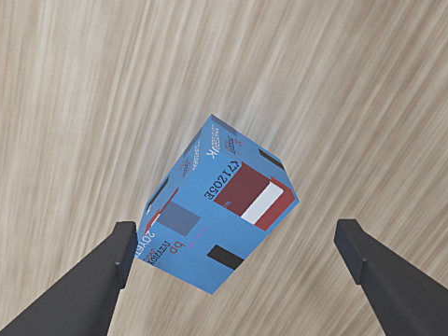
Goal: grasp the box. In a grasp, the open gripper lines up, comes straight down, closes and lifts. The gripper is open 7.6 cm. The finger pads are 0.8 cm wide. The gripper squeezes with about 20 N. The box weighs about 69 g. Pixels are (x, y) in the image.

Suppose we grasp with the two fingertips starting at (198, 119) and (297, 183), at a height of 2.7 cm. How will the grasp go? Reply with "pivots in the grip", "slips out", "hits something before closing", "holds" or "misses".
holds
